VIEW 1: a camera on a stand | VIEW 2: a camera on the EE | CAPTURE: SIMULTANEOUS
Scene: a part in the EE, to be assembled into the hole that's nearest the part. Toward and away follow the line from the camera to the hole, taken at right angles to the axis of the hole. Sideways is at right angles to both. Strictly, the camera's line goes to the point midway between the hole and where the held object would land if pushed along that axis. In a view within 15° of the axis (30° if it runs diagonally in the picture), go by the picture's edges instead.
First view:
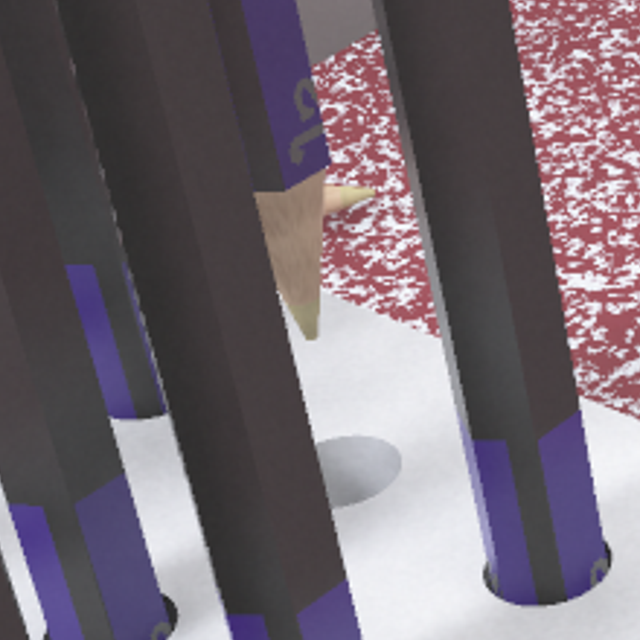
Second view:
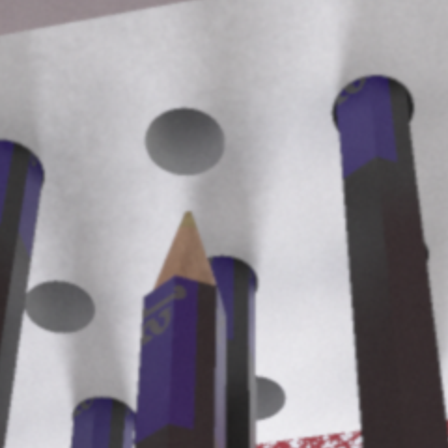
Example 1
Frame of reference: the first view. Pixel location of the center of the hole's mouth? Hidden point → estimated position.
[340, 471]
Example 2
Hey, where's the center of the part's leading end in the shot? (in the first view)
[311, 337]
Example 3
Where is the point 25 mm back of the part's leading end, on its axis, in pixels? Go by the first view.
[250, 77]
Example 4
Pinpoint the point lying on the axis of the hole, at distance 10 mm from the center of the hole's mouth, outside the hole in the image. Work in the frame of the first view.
[317, 378]
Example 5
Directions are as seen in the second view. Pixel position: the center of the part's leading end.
[188, 213]
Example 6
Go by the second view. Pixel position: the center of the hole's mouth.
[185, 142]
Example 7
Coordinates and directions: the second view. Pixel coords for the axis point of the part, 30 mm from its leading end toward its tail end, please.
[182, 386]
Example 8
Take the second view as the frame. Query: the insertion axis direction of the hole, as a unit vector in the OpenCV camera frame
[0.01, -0.80, 0.60]
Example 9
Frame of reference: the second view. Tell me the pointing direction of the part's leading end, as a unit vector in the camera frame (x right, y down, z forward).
[0.01, -0.80, 0.60]
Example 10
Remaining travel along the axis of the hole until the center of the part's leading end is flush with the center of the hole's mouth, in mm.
15 mm
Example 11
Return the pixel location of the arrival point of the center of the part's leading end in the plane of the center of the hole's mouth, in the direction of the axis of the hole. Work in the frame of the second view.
[190, 142]
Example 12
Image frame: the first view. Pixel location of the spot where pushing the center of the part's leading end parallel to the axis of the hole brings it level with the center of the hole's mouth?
[344, 475]
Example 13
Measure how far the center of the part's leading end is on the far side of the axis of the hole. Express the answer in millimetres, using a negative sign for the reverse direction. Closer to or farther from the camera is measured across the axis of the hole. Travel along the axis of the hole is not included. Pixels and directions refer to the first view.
-1
